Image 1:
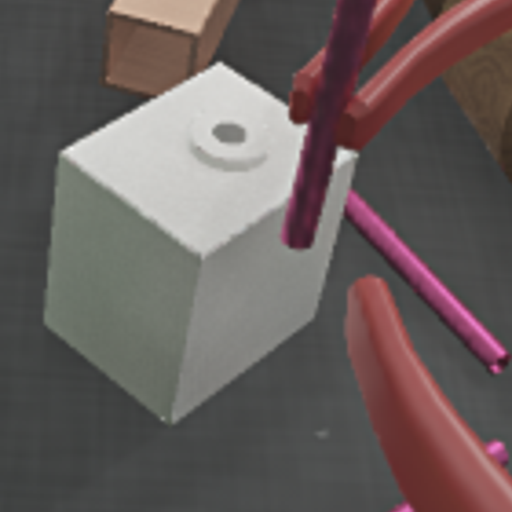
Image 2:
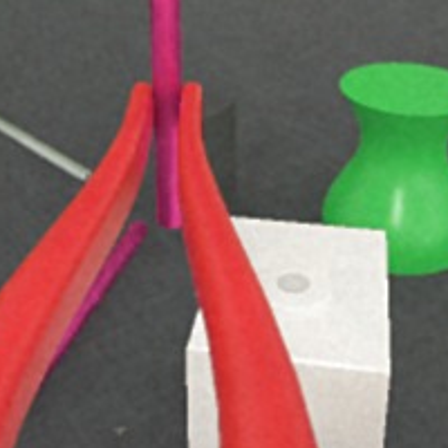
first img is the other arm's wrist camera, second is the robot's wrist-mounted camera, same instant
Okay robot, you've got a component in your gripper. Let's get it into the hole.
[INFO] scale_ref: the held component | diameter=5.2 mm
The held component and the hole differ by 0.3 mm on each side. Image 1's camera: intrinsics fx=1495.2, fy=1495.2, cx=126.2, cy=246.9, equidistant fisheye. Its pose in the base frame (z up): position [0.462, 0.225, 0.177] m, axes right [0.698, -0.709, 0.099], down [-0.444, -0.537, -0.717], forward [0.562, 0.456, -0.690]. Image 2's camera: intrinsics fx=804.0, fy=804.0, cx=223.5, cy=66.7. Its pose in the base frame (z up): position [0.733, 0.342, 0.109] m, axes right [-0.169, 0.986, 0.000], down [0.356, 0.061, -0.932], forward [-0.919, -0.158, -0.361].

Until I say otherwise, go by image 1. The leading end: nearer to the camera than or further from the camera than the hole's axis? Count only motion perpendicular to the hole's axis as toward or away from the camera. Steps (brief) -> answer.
Image 1: leading end at [296, 238], hole at [230, 133]
Image 2: leading end at [171, 220], hole at [293, 283]
Let g be the gap along the axis, d the offset away from image 1's camera, and s the offset to the right in image 1
s ≈ 13.6 mm
In image 1 it looks -13.6 mm out along the axis: 0.78 g + 0.62 d - 0.02 s = -13.6
In image 2 it looks 10.0 mm out along the axis: 0.81 g - 0.52 d - 0.28 s = 10.0
Solving: g = 1.8 mm, d = -23.8 mm
Answer: Nearer

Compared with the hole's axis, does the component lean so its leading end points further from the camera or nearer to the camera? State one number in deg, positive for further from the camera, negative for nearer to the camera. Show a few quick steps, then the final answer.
If it were straight, the component would be seen about 48° from end-on
It's seen about 50° from end-on
Its upper end leans 50 - 48 = 2° further from the camera, so its leading end points nearer to the camera
Answer: -2
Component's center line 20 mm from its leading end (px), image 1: [323, 133]
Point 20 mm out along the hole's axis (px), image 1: [248, 34]
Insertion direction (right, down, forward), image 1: [-0.10, 0.72, 0.69]
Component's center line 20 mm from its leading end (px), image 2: [168, 126]
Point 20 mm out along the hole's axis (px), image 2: [296, 179]
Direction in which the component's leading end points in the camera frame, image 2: [0.00, 0.92, 0.40]
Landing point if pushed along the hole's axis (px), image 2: [171, 229]
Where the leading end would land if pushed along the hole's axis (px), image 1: [294, 248]
